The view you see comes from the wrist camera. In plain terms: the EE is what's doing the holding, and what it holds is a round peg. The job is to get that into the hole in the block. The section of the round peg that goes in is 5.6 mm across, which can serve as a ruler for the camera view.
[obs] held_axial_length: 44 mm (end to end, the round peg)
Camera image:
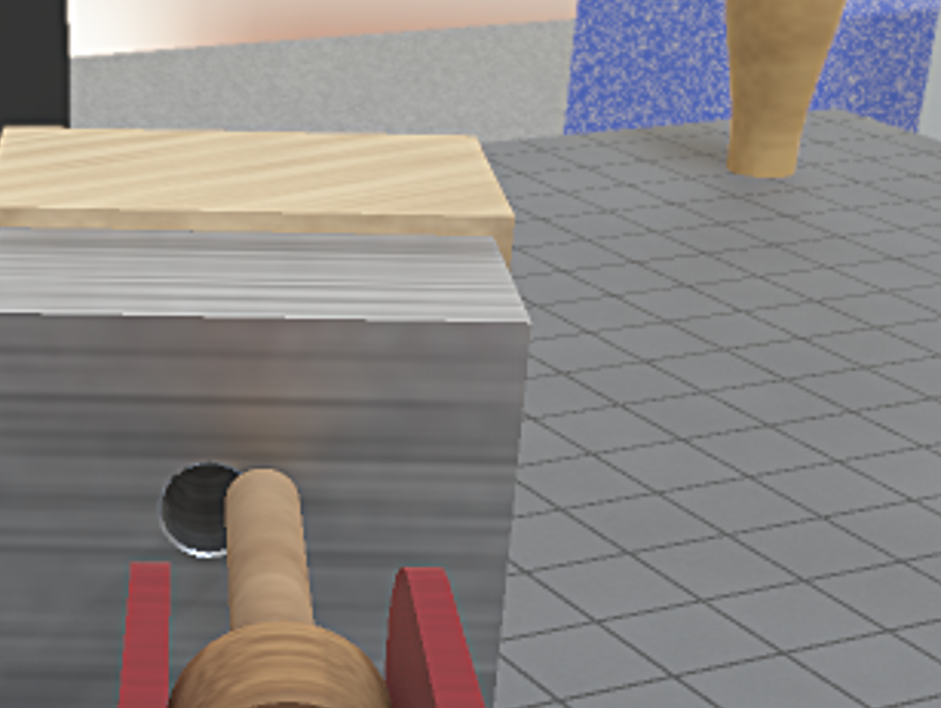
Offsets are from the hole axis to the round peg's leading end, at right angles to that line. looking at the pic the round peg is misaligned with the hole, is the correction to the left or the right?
to the left
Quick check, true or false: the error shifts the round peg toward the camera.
True
